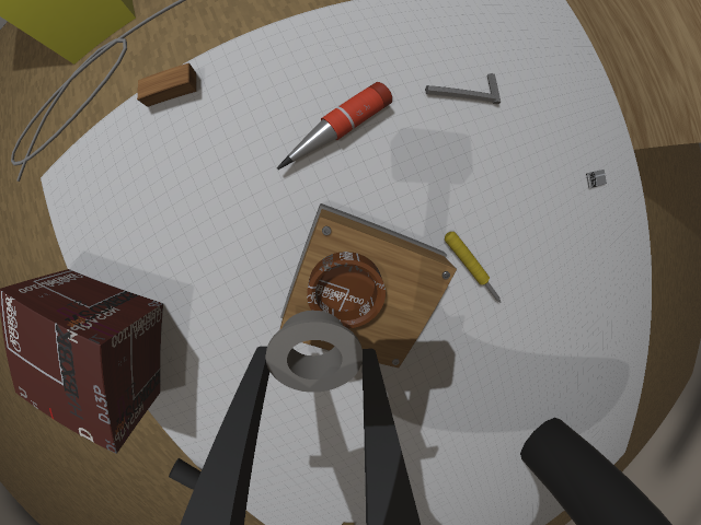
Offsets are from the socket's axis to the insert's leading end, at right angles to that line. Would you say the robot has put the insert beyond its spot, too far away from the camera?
Yes

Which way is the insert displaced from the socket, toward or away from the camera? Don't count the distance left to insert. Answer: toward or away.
away

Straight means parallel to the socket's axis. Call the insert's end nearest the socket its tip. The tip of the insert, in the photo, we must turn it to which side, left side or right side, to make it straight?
right

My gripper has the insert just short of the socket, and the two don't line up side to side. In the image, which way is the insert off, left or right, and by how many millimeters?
Left, 16.6 mm

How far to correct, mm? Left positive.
-16.6 mm

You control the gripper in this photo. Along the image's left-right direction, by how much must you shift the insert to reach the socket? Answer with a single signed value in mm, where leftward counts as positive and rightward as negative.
-16.6 mm
